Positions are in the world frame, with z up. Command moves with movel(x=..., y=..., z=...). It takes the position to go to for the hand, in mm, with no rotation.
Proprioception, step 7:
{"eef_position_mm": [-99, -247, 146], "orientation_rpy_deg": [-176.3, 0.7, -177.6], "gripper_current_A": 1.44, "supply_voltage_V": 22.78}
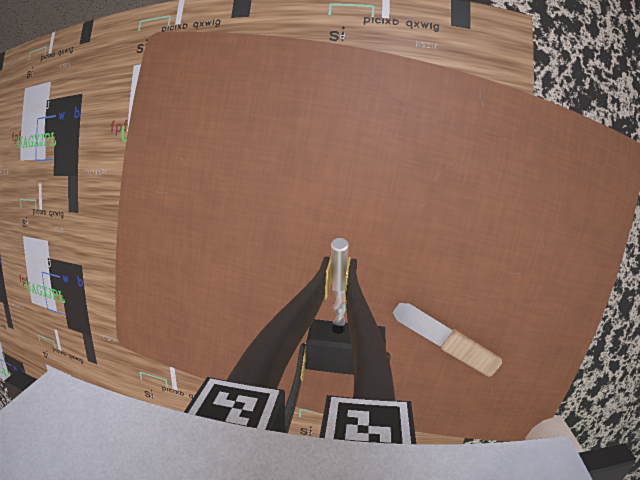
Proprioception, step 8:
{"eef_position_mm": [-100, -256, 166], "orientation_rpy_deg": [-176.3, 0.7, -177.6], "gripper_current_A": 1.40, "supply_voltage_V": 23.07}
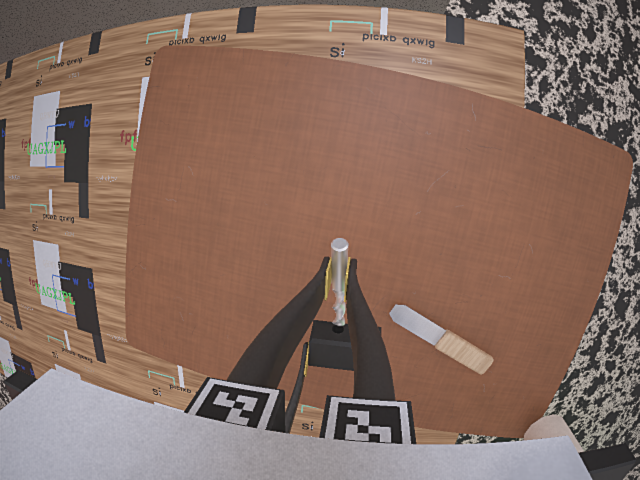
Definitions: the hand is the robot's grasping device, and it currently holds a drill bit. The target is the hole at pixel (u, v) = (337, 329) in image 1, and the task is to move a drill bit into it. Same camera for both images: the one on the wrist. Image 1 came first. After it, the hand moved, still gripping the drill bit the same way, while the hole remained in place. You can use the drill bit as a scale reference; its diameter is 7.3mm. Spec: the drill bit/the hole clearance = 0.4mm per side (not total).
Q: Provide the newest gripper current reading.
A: 1.40 A
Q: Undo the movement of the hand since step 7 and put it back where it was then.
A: movel(x=-99, y=-247, z=146)
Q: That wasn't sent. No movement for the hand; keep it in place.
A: movel(x=-100, y=-256, z=166)
